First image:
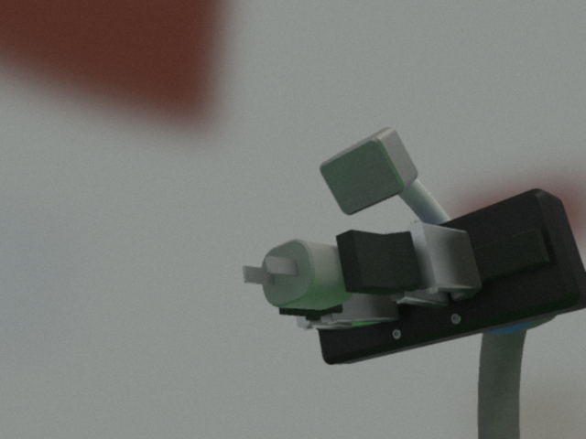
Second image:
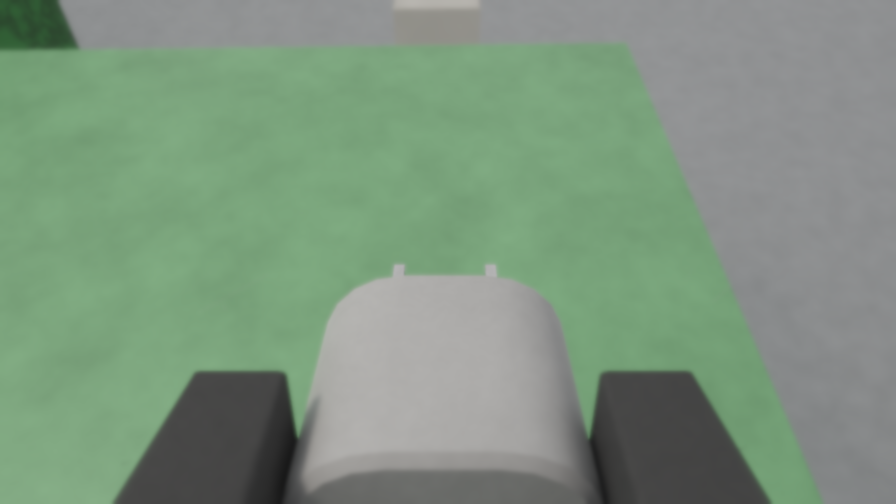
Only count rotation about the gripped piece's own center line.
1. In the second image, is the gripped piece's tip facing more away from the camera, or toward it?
away
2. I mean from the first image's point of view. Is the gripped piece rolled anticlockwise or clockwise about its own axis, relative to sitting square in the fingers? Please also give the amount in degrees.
0.0 degrees
